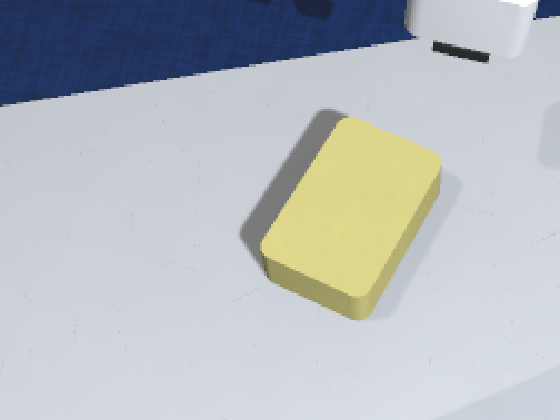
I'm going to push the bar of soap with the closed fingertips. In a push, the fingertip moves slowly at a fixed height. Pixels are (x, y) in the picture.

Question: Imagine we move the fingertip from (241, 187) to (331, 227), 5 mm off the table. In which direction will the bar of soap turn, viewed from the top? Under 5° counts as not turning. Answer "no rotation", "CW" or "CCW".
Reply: CCW
